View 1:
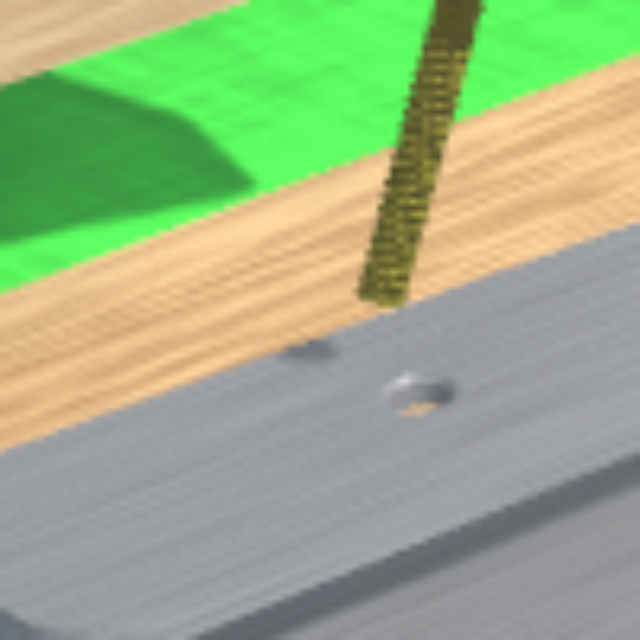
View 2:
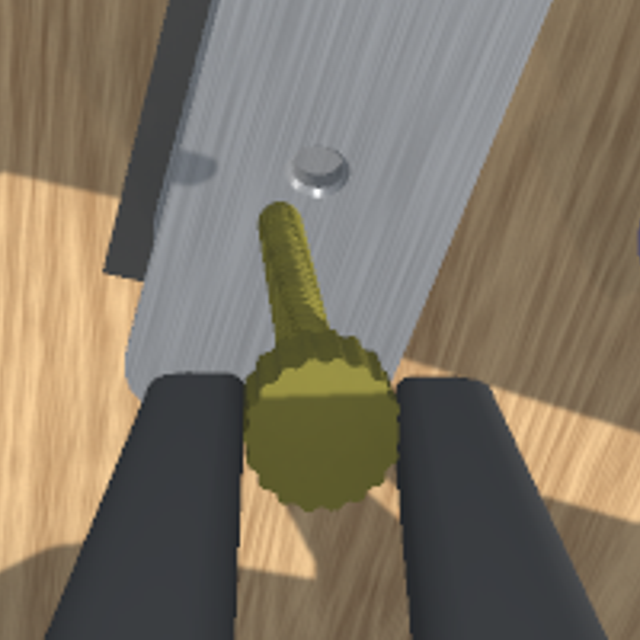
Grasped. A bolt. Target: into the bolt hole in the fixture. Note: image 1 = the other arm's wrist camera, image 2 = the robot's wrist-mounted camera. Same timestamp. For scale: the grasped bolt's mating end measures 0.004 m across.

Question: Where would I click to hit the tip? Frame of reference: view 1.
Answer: (380, 299)

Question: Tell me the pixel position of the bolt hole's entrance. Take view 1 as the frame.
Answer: (418, 392)

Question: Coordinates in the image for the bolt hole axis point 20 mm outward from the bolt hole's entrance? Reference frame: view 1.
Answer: (394, 151)

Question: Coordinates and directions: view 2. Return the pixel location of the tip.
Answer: (279, 221)

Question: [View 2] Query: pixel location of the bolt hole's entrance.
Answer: (317, 171)

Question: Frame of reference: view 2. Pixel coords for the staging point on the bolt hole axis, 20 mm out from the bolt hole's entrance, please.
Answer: (313, 343)

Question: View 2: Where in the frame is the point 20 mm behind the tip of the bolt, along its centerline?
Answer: (302, 335)

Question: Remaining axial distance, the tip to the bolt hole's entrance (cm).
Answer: 0.7 cm

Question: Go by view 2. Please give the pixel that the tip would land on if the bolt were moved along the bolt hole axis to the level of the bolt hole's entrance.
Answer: (283, 169)

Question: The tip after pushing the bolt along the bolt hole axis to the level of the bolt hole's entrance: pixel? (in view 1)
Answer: (389, 379)

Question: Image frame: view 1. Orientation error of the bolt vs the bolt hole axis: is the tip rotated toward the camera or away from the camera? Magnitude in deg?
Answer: 9° toward

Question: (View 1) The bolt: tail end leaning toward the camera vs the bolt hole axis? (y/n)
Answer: no

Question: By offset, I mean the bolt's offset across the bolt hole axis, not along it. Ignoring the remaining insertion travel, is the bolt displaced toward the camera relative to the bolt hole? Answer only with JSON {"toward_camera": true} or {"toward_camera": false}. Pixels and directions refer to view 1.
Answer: {"toward_camera": false}

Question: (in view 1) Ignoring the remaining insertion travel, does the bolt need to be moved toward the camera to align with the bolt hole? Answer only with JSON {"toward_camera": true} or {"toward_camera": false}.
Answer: {"toward_camera": true}

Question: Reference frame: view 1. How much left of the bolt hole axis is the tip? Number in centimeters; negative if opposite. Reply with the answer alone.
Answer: +0.2
